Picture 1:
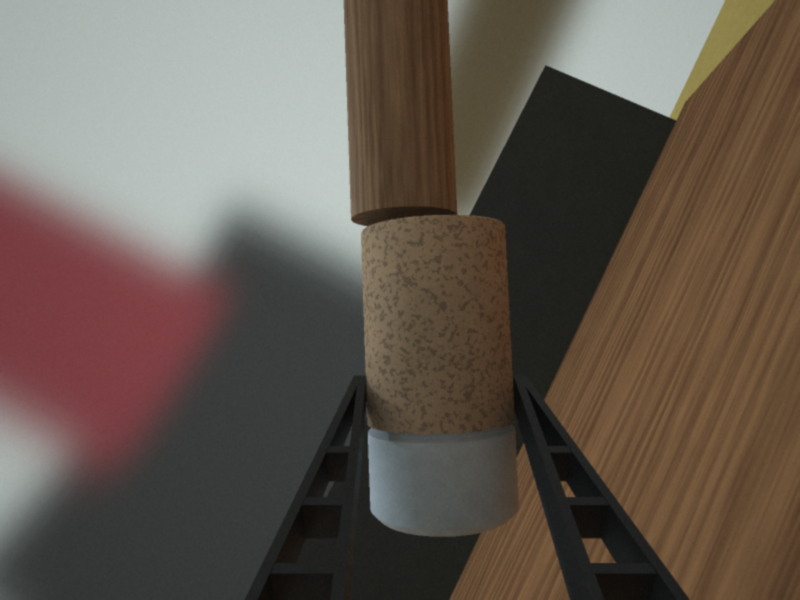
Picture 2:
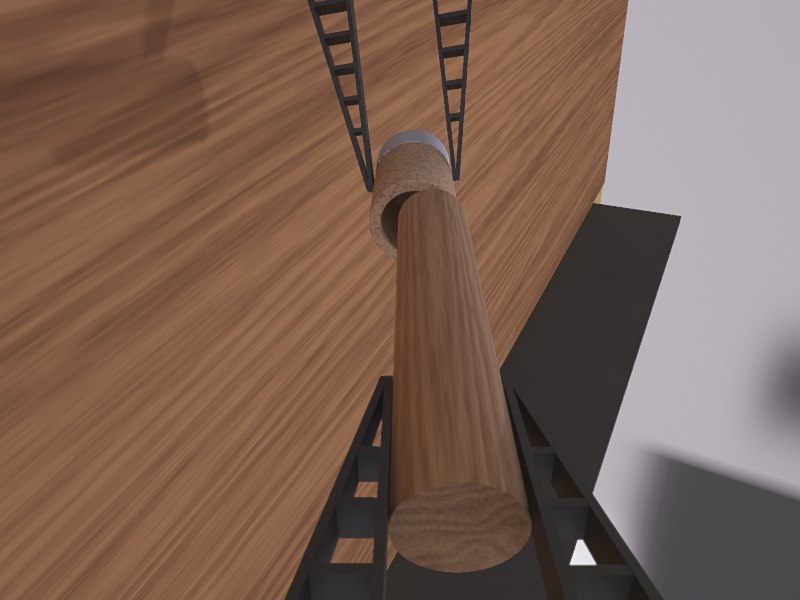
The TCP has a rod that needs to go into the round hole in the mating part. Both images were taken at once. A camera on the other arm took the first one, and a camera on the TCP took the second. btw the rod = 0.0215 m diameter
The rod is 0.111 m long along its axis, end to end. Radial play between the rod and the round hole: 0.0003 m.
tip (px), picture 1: (404, 218)
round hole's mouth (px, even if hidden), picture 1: (432, 229)
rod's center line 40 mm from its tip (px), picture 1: (396, 26)
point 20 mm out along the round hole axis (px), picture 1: (428, 133)
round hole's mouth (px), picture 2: (414, 223)
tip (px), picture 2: (432, 221)
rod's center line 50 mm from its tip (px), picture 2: (439, 307)
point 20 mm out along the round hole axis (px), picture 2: (415, 252)
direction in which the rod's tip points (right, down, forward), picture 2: [0.01, -0.54, 0.84]
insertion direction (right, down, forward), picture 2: [0.01, -0.54, 0.84]
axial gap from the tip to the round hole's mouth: 2.3 mm
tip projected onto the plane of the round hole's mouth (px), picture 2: (431, 218)
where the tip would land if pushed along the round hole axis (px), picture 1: (404, 229)
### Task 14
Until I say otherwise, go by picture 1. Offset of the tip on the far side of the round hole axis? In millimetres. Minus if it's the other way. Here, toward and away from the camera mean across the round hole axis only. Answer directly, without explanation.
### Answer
-1.2
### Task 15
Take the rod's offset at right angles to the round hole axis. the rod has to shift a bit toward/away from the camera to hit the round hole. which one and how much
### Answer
away, 1.2 mm
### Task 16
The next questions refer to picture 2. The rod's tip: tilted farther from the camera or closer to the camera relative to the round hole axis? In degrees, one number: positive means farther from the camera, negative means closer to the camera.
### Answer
0
